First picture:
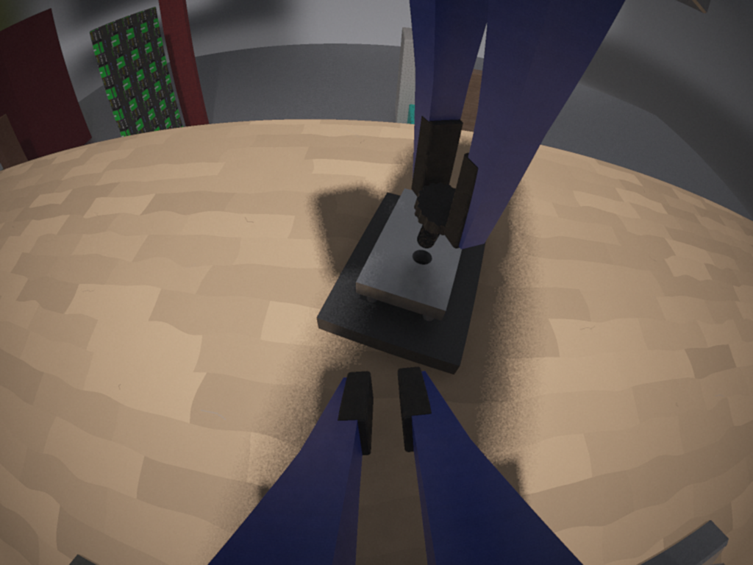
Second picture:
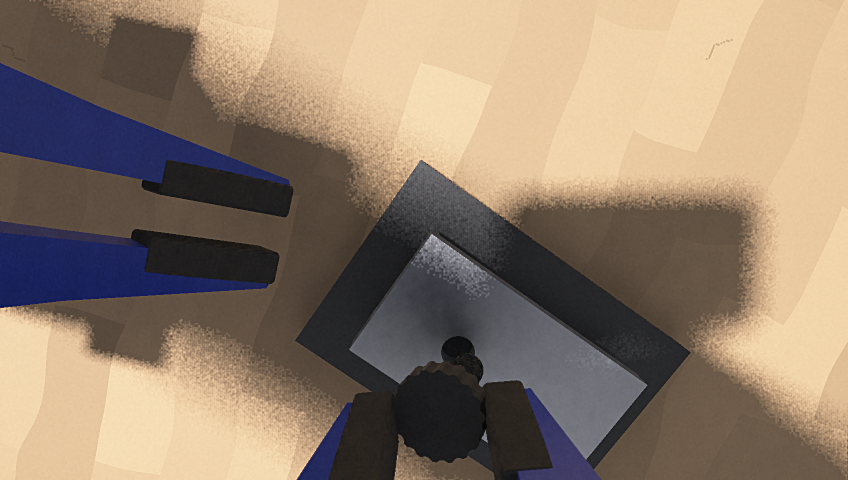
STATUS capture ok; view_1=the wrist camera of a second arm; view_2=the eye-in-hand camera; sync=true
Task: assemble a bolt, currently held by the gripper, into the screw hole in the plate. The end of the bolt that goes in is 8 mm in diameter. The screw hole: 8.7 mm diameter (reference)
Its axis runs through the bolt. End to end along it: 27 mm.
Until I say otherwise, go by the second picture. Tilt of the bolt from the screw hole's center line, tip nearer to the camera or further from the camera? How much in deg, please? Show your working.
Tip at (468, 368)
20 mm back along its center line: (446, 401)
If it were straight, that would be at (474, 405)
The difference has a component of 5.9 px nearer to the camera
At about 4.53 px/mm, that's 5.9 / 4.53 = 1.3 mm
Its back end leans asin(1.3 / 20) = 4° that way, so its tip points further from the camera
=> 4° further
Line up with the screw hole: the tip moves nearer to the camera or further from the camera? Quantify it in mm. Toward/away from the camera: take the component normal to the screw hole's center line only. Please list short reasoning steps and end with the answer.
The second picture: tip at (468, 368), screw hole at (457, 352)
The first picture: tip at (425, 240), screw hole at (422, 257)
Let g be the gap along the axis, d the offset away from the second picture's camera, and s the offset to the right in the second picture
s ≈ 2.0 mm
In the second picture it looks 4.0 mm out along the axis: 0.36 g + 0.93 d - 0.02 s = 4.0
In the first picture it looks 7.0 mm out along the axis: 0.69 g + 0.45 d + 0.57 s = 7.0
Solving: g = 7.6 mm, d = 1.4 mm
=> 1.4 mm nearer
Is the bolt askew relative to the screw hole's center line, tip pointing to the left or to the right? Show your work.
Tip at (468, 368)
20 mm back along its center line: (446, 401)
If it were straight, that would be at (474, 405)
The difference has a component of 27.0 px to the left
At about 4.82 px/mm, that's 27.0 / 4.82 = 5.6 mm
Its back end leans asin(5.6 / 20) = 16° that way, so its tip points to the right
=> right
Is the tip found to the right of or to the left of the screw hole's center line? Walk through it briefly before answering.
Tip at (468, 368), screw hole at (457, 352)
Gap along the axis ≈ 7.6 mm
Pushed straight in, it lands at (466, 356)
Its miss has a component of 7.7 px to the right
Scale that way ≈ 3.89 px/mm
Offset = 7.7 / 3.89 = 2.0 mm
=> right
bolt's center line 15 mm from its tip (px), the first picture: (434, 222)
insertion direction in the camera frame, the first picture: [-0.05, 0.61, 0.79]
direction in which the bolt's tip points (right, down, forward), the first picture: [-0.10, 0.36, 0.93]
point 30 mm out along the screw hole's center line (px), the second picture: (464, 406)
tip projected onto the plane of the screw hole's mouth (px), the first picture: (422, 253)
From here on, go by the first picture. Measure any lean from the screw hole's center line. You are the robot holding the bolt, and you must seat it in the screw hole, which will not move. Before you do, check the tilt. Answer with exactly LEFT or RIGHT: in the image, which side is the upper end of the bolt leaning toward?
RIGHT
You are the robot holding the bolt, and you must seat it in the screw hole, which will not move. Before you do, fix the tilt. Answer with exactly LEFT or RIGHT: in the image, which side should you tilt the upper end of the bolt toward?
LEFT
